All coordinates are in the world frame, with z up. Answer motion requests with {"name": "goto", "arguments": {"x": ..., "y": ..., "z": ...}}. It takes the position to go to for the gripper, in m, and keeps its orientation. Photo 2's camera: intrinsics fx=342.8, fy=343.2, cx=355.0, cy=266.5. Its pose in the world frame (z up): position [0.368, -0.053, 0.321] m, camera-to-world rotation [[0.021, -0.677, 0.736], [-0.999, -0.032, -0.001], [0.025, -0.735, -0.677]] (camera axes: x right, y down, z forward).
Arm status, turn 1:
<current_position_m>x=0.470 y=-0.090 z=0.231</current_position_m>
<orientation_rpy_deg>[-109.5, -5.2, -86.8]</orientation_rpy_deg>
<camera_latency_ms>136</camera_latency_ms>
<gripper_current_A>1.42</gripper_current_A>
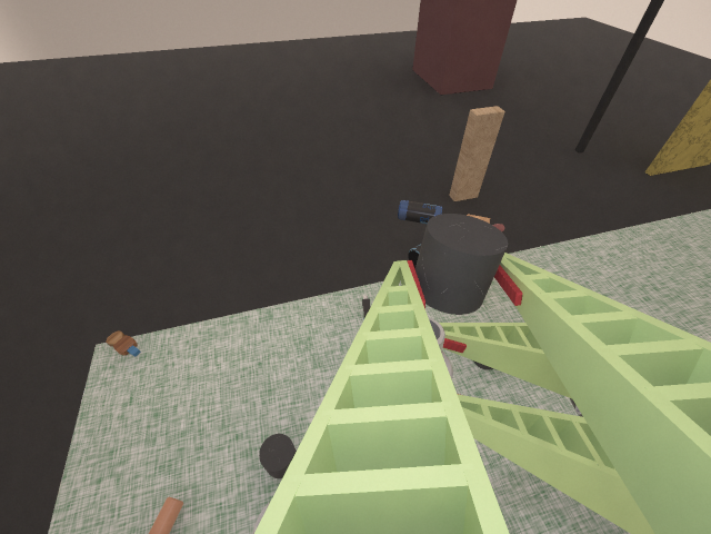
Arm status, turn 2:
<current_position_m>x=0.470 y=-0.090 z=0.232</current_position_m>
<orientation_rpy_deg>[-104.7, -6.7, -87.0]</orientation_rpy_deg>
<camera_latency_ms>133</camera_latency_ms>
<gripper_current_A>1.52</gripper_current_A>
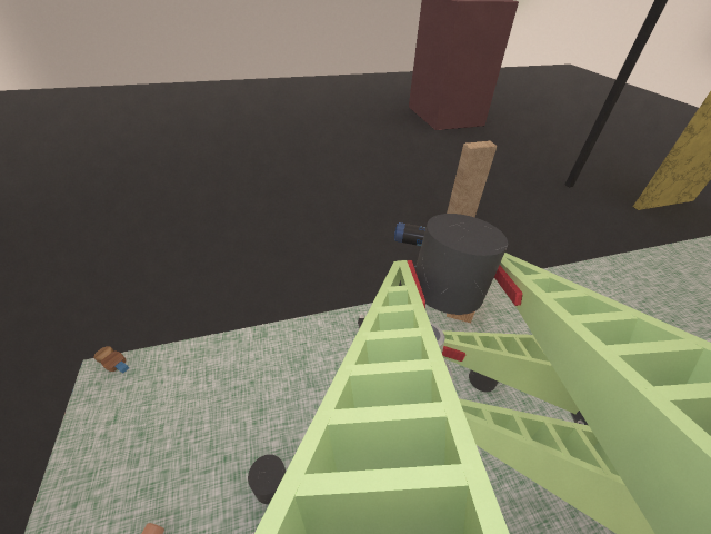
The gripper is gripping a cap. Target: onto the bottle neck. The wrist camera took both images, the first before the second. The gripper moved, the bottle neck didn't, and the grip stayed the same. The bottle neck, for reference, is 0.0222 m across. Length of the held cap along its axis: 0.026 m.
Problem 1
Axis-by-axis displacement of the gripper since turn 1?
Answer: x=0.000 y=0.000 z=0.001
